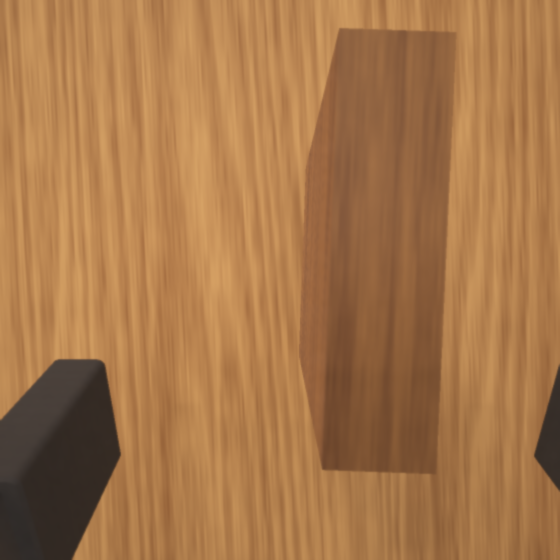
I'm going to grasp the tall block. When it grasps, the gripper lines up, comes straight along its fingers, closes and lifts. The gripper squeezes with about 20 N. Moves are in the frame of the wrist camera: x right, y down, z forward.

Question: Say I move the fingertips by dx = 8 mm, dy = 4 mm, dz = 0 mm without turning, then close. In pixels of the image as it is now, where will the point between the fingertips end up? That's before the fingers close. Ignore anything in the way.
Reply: [367, 429]

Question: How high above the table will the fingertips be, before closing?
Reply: 68 mm

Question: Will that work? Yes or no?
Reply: Yes
